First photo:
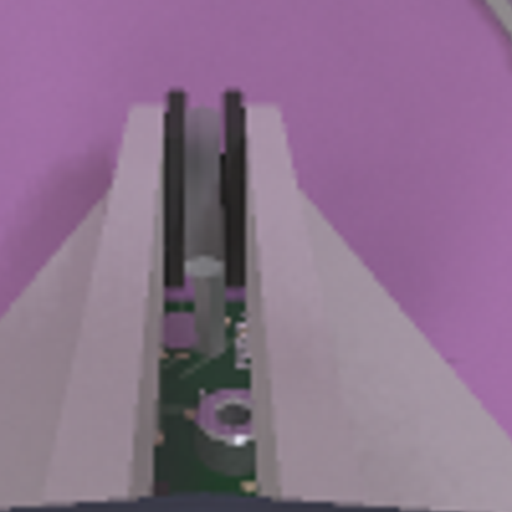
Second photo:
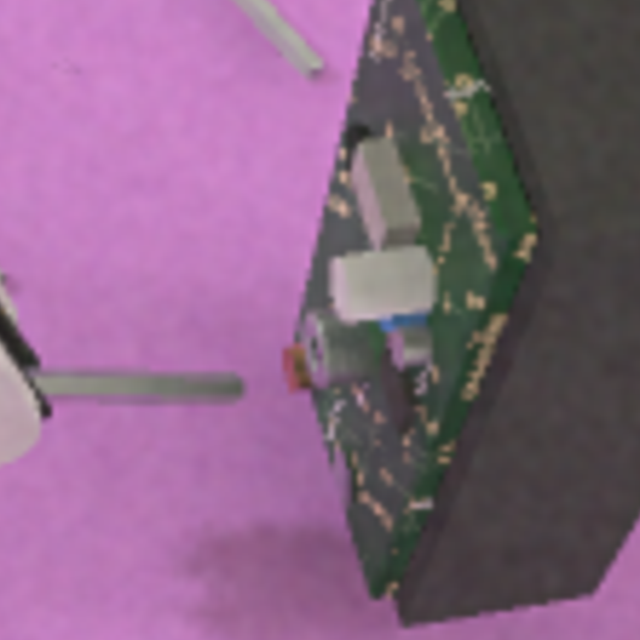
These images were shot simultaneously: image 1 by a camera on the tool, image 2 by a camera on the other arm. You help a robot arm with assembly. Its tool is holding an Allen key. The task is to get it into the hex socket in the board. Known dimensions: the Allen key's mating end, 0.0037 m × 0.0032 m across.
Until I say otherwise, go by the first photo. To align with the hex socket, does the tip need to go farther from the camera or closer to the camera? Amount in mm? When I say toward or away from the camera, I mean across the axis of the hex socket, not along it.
closer, 1 mm

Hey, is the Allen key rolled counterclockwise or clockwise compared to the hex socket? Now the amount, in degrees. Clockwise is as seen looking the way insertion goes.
Hard to tell from this view: somewhere between 35.0° clockwise and 17.0° counterclockwise. I'd look again from closer, or from another side.

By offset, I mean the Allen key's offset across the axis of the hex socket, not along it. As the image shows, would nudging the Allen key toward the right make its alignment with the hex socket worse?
No

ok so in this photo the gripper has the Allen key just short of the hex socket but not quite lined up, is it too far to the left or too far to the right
too far to the left

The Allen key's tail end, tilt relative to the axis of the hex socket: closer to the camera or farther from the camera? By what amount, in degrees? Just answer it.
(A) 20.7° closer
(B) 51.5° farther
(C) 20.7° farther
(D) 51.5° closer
A

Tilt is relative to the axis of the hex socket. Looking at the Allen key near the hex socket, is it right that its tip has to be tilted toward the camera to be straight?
Yes

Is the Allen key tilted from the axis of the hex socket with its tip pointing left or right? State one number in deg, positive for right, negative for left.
+1.0
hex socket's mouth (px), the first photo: [234, 412]
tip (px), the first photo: [211, 344]
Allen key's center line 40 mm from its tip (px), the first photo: [202, 131]
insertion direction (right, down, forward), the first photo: [0.00, 0.82, 0.57]
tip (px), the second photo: [237, 388]
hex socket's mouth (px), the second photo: [313, 350]
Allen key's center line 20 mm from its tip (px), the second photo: [67, 386]
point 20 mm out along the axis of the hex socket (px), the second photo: [129, 379]
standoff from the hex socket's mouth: 9 mm
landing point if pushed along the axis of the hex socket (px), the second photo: [317, 376]
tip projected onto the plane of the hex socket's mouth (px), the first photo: [211, 405]

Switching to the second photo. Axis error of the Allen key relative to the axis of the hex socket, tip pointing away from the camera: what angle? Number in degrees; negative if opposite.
+18.8
